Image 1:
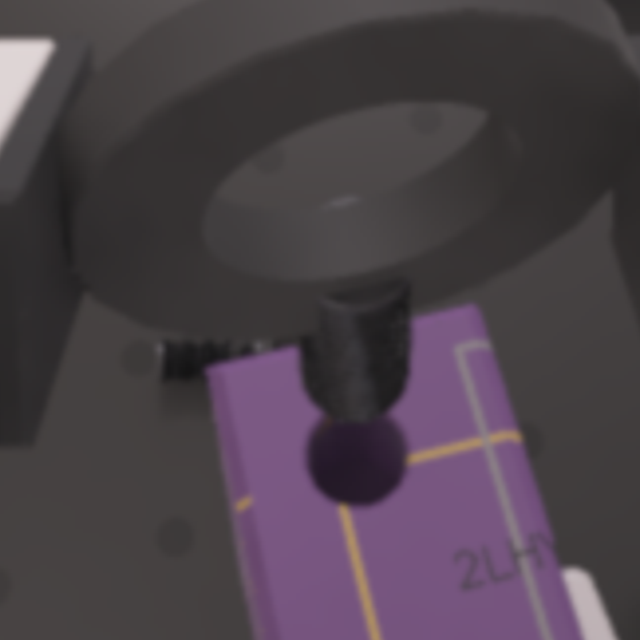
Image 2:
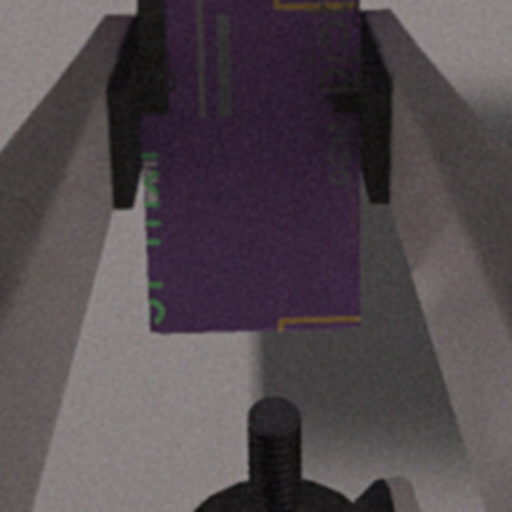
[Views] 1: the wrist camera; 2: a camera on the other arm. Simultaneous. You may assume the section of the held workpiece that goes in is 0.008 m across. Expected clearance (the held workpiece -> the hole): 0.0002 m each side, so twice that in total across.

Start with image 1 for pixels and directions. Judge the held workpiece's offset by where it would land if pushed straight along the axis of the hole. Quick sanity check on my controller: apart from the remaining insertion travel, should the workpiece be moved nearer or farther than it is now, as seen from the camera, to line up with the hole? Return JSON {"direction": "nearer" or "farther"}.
{"direction": "farther"}
